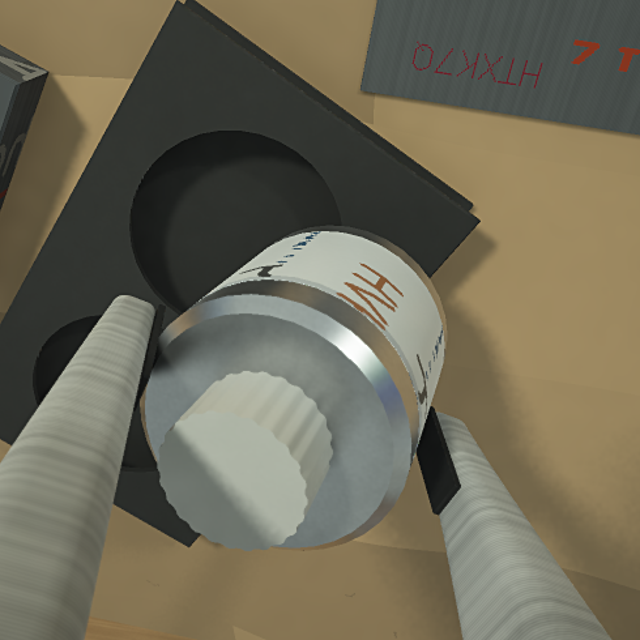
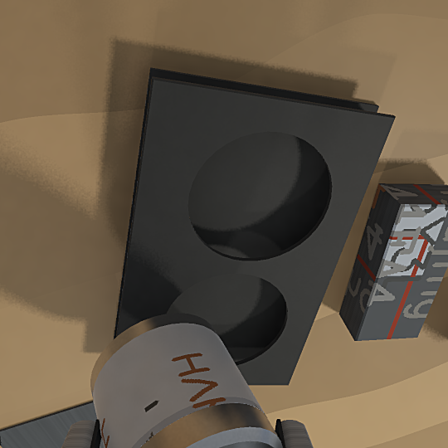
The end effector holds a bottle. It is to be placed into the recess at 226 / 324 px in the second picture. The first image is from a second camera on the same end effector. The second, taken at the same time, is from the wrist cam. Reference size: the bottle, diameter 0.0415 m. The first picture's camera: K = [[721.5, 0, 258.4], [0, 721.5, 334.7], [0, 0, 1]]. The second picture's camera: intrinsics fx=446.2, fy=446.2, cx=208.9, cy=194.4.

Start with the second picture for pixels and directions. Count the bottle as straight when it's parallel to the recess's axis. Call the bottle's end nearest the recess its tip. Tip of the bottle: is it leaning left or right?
Left.
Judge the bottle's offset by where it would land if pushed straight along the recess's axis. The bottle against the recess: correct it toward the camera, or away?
away
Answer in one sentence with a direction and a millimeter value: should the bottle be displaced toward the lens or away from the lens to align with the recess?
It should be displaced 4.8 mm away from the lens.
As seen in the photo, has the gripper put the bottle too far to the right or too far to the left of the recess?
It has put it too far to the left.
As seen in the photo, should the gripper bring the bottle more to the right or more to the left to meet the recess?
It should bring it more to the right.
